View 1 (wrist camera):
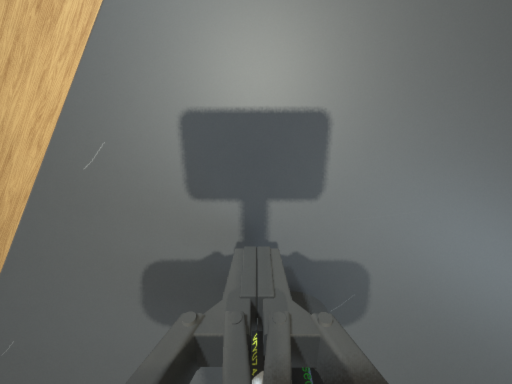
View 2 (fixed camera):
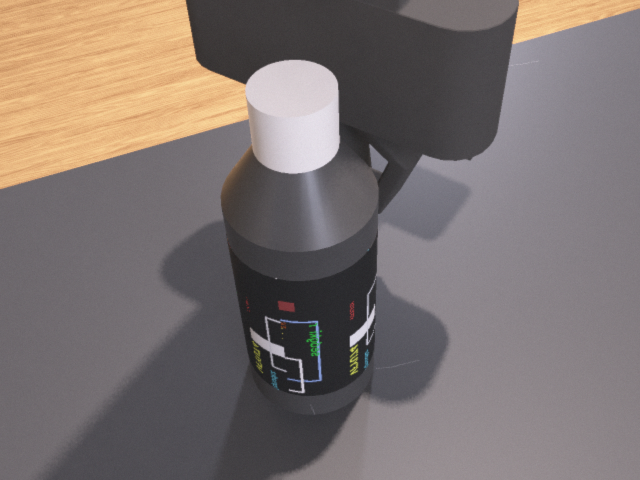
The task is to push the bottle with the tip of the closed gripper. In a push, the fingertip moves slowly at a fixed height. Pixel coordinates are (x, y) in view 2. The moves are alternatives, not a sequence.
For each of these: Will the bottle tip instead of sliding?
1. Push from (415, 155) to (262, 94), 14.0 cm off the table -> Yes.
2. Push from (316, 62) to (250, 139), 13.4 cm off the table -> Yes.
